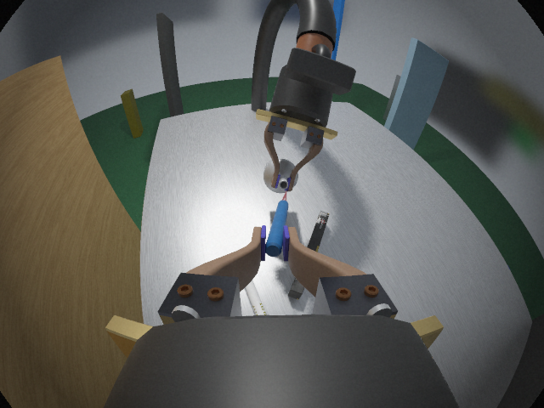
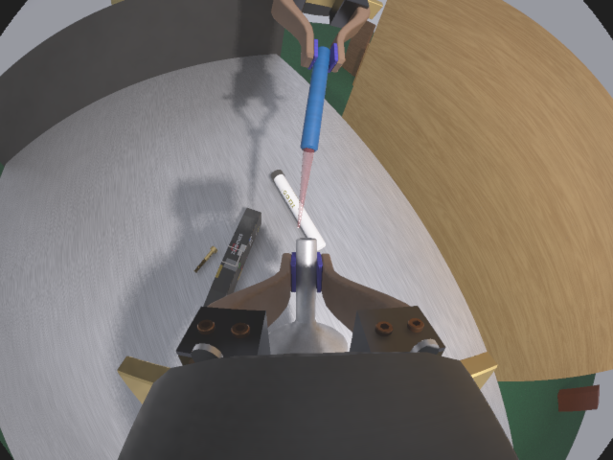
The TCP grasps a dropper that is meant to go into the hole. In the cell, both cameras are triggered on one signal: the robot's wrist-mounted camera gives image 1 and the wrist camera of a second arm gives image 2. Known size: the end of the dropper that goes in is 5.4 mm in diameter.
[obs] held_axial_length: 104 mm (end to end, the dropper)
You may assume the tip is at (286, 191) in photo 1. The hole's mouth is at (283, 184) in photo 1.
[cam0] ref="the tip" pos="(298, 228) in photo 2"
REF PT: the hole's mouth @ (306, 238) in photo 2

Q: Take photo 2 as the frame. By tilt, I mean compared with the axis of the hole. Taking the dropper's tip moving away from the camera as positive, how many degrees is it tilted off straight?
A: -4°

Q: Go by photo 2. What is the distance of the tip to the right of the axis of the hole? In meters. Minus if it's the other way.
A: -0.004

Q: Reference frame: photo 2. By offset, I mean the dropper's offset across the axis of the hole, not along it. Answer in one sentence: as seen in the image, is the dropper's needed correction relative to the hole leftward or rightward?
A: Its needed correction is rightward.

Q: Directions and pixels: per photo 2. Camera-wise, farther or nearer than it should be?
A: Farther

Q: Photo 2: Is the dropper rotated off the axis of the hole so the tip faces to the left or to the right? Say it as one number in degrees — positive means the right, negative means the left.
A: -7

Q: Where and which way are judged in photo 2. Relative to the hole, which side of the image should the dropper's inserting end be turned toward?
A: Right

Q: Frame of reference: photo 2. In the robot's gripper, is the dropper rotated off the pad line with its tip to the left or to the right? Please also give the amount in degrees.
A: Left, 8 degrees
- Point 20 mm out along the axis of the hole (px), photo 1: (285, 189)
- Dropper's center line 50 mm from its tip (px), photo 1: (282, 210)
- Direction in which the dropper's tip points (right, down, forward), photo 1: [0.13, -0.36, 0.92]
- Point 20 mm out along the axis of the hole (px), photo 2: (307, 192)
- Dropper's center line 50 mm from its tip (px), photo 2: (312, 126)
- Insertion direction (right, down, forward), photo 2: [-0.01, 0.99, 0.12]
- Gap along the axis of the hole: 0.004 m
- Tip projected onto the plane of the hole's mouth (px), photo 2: (298, 237)
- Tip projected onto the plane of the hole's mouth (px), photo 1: (285, 190)
